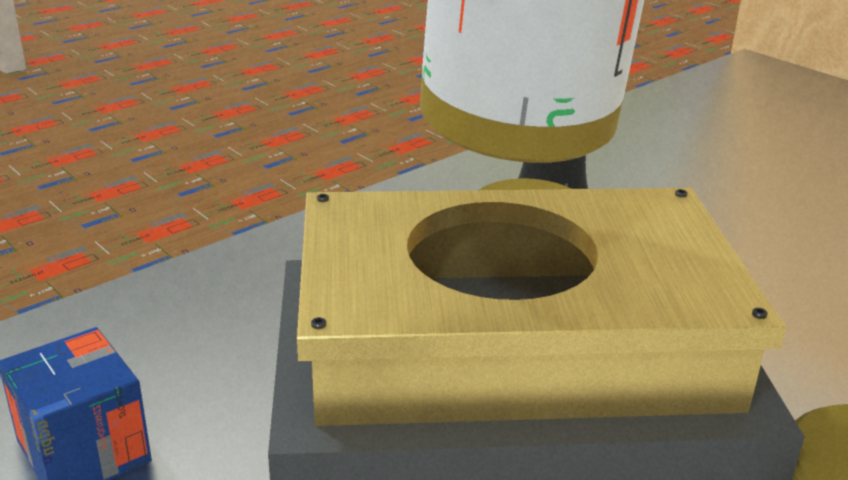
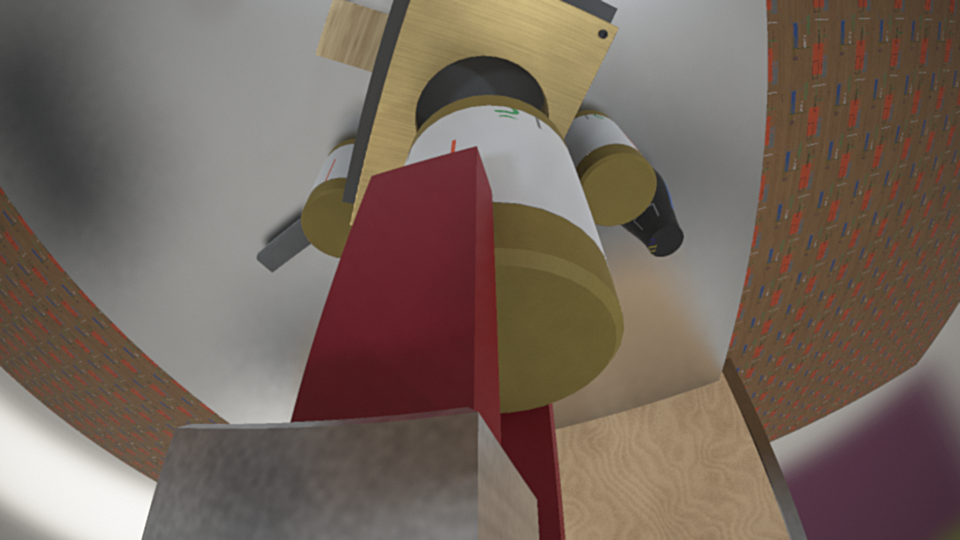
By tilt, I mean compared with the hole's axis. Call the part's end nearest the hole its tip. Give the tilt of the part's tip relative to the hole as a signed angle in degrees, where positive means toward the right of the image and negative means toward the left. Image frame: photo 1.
-3°
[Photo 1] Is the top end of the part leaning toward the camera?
Yes
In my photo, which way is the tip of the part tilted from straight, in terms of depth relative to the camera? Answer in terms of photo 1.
Away from the camera
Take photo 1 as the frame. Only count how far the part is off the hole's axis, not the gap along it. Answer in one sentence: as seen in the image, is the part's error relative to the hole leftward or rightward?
Its error is rightward.
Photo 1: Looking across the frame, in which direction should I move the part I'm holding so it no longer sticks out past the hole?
To the left.
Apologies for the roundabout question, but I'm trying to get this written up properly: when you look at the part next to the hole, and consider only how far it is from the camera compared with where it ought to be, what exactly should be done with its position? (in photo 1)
Move it farther from the camera
